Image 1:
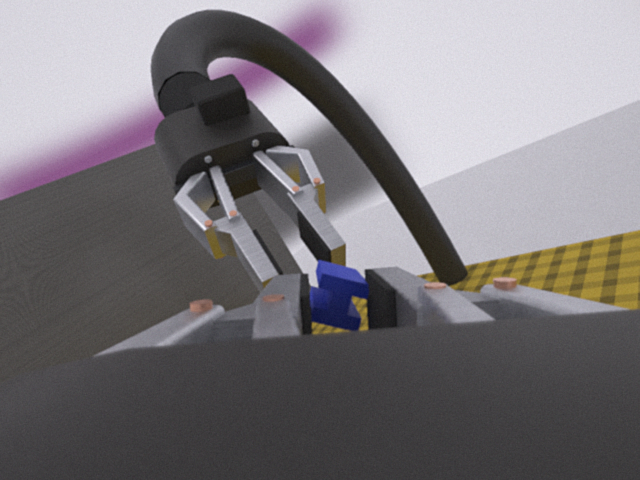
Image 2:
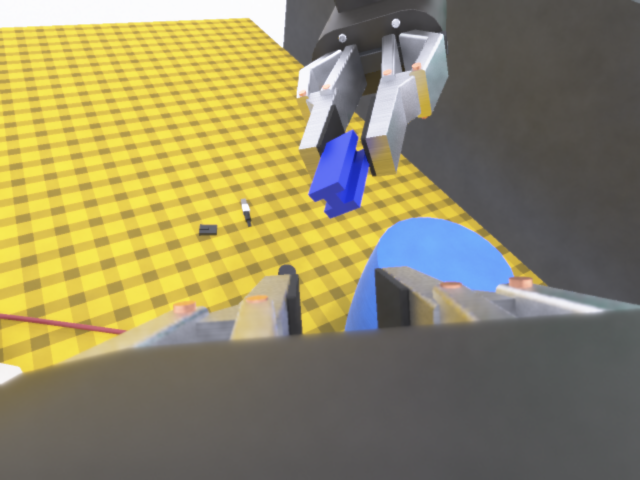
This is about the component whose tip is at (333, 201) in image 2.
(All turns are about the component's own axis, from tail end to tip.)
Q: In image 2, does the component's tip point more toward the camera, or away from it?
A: Toward
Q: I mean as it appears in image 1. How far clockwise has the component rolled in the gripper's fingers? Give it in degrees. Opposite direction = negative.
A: +18
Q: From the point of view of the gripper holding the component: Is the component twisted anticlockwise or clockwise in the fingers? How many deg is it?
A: Clockwise, 18°
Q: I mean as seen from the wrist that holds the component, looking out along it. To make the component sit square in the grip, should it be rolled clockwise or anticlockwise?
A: Anticlockwise
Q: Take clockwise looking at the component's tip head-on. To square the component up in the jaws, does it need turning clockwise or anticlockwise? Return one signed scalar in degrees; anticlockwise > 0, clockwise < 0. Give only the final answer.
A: -18
